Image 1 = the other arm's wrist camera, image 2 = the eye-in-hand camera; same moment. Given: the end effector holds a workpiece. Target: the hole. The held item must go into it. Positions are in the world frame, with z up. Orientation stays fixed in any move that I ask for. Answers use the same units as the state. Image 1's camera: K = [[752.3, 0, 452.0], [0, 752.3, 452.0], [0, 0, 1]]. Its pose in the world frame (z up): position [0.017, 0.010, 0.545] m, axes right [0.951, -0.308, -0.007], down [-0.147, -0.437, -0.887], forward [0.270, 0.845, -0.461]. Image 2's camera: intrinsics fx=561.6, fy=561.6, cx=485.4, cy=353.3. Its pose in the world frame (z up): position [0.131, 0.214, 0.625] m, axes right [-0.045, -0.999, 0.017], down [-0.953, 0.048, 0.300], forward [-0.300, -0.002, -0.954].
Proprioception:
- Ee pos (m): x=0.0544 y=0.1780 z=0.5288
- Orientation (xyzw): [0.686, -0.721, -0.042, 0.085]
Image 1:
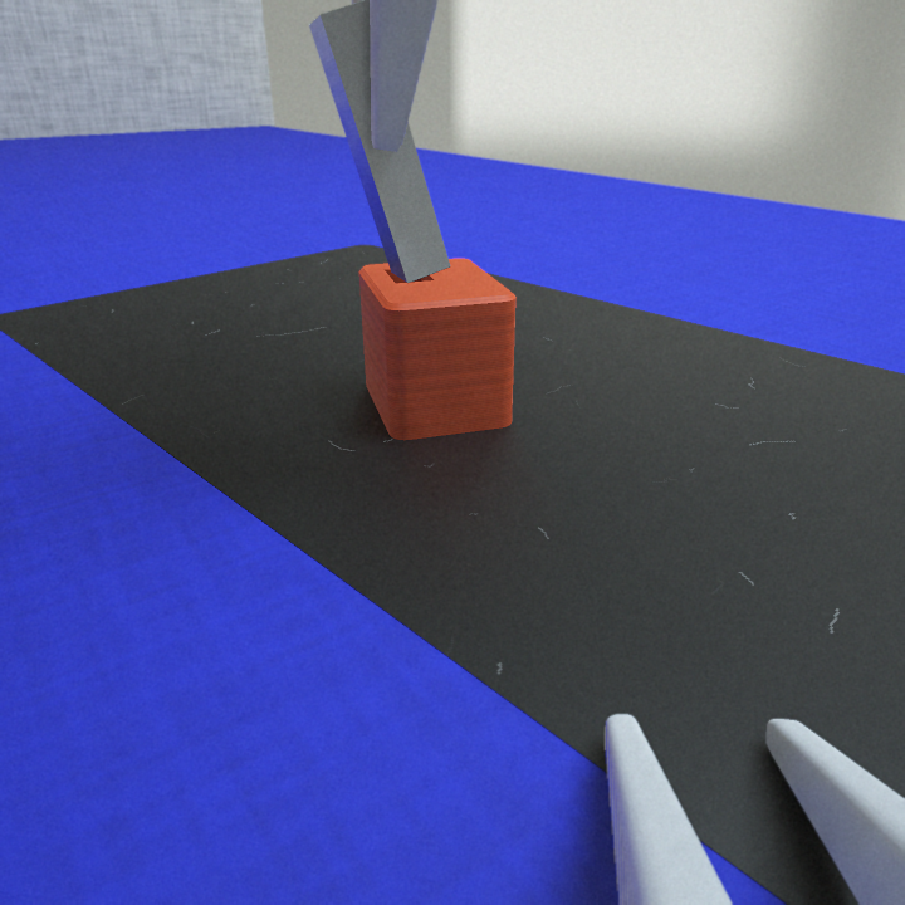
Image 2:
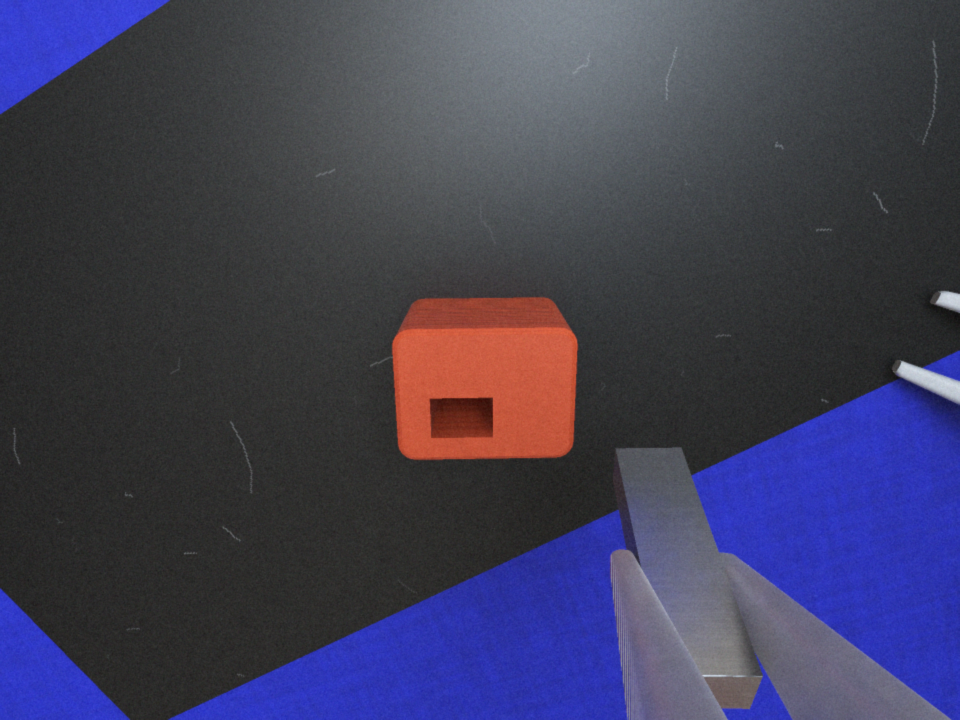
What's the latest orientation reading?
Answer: [0.686, -0.721, -0.042, 0.085]

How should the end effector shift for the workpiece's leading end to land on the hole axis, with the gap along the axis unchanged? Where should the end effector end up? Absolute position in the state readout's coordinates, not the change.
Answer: x=0.0632 y=0.2228 z=0.5288
